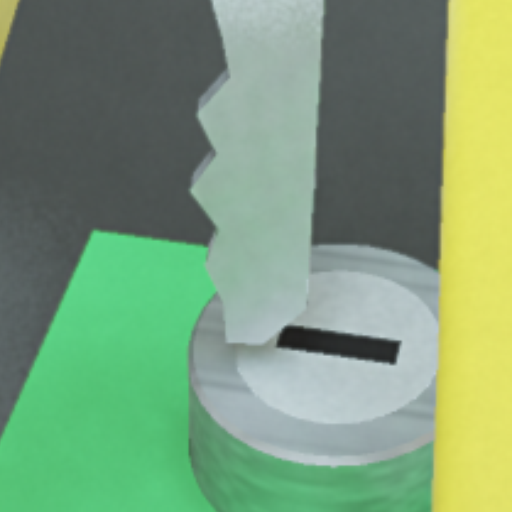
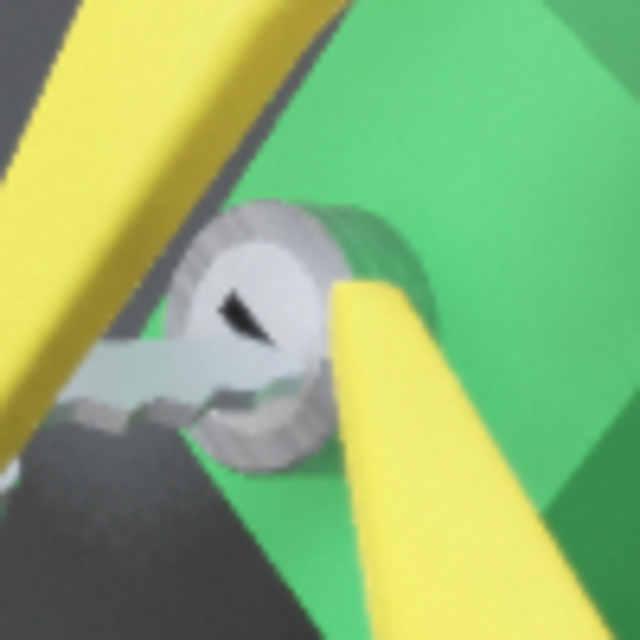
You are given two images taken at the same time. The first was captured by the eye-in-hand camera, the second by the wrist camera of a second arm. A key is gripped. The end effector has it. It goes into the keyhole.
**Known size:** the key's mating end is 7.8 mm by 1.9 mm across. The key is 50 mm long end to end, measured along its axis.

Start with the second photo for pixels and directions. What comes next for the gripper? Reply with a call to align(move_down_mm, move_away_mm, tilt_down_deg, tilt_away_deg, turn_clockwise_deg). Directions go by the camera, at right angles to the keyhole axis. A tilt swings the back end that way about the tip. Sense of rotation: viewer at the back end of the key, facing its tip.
align(-2.5, 5.6, -5, -5, 8)
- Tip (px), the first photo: [245, 334]
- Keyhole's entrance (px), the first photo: [338, 344]
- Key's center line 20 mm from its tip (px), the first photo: [257, 69]
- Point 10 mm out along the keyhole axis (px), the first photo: [340, 229]
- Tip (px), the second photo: [294, 373]
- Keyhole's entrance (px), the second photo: [254, 337]
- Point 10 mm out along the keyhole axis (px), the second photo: [152, 333]
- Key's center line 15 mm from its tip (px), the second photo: [122, 388]
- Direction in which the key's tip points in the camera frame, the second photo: [0.81, -0.03, 0.59]
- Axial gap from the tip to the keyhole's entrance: 2 mm
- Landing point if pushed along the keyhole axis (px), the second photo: [309, 374]
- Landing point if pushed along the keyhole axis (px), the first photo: [245, 352]

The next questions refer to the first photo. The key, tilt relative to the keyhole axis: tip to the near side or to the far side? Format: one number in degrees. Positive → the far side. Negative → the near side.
-7

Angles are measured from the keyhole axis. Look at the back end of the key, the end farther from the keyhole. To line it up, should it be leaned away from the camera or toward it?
Toward it
